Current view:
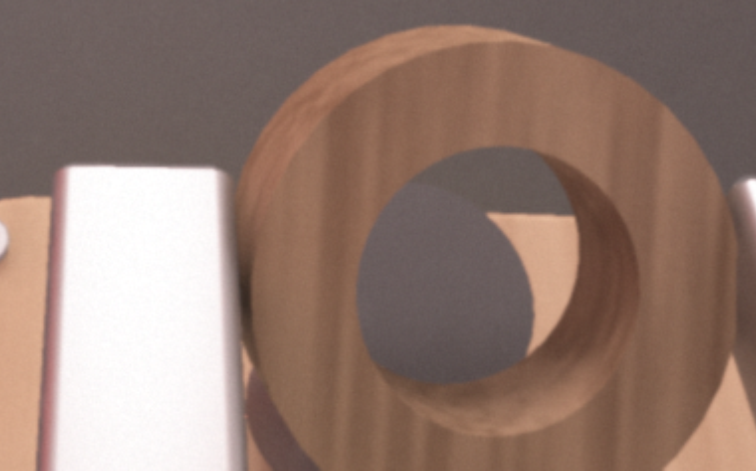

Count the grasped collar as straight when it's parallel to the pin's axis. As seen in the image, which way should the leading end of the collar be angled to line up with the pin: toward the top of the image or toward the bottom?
bottom
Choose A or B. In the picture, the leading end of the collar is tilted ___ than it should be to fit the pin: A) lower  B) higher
B
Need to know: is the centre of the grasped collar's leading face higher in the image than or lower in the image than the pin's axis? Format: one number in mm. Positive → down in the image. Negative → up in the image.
0.2
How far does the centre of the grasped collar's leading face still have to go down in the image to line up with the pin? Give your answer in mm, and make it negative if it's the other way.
-0.2
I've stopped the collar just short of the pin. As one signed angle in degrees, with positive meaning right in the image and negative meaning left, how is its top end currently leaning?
4.3°
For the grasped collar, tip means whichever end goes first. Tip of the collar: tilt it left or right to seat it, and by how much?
Right by 4.3°
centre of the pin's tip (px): [417, 292]
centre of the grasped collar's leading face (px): [449, 252]
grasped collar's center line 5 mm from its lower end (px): [478, 274]
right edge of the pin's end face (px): [532, 291]
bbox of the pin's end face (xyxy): [302, 182, 534, 412]
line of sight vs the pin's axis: 21.0°
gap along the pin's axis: 10.1 mm
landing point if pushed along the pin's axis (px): [417, 295]
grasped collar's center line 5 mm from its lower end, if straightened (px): [468, 227]
